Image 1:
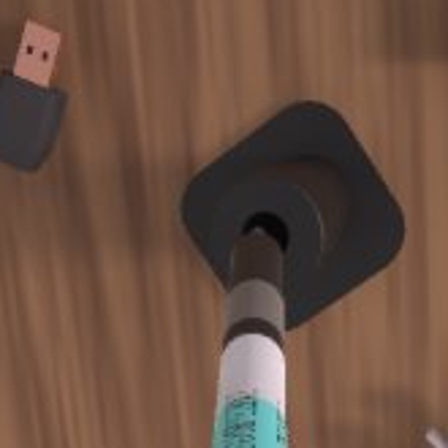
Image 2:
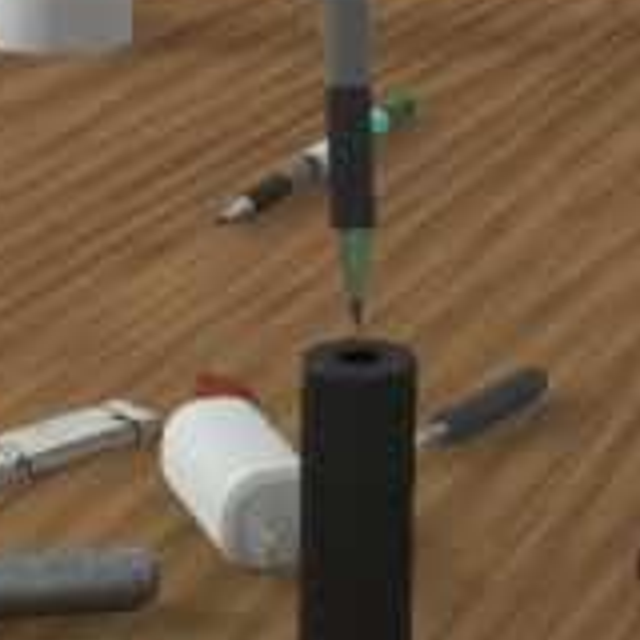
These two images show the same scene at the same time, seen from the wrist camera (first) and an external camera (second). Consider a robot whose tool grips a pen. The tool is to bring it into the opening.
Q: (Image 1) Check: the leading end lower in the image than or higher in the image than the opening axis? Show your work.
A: Leading end at (257, 229), opening at (265, 237)
Gap along the axis ≈ 6.7 mm
Pushed straight in, it lands at (263, 225)
Its miss has a component of 11.8 px toward the top of the picture
Scale that way ≈ 5.82 px/mm
Offset = 11.8 / 5.82 = 2.0 mm
=> higher
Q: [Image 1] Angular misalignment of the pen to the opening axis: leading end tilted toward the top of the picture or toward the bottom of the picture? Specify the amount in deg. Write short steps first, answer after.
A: Leading end at (257, 229)
50 mm back along its center line: (254, 322)
If it were straight, that would be at (204, 266)
The difference has a component of 56.5 px toward the bottom of the picture
At about 7.29 px/mm, that's 56.5 / 7.29 = 7.8 mm
Its back end leans asin(7.8 / 50) = 9° that way, so its leading end points toward the top of the picture
=> up, 9°
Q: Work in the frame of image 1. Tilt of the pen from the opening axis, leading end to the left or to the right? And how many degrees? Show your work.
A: Leading end at (257, 229)
50 mm back along its center line: (254, 322)
If it were straight, that would be at (204, 266)
The difference has a component of 47.0 px to the right
At about 7.06 px/mm, that's 47.0 / 7.06 = 6.7 mm
Its back end leans asin(6.7 / 50) = 8° that way, so its leading end points to the left
=> left, 8°
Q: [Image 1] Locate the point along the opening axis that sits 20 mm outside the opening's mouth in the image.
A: (247, 250)
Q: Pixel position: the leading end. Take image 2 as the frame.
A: (357, 325)
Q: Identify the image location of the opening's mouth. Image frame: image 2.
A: (359, 356)
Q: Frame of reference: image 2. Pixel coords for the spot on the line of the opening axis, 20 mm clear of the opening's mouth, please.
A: (361, 251)
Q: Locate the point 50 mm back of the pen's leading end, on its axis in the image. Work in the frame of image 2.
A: (346, 49)
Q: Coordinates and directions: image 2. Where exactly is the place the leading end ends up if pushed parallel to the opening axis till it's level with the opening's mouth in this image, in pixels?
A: (356, 360)
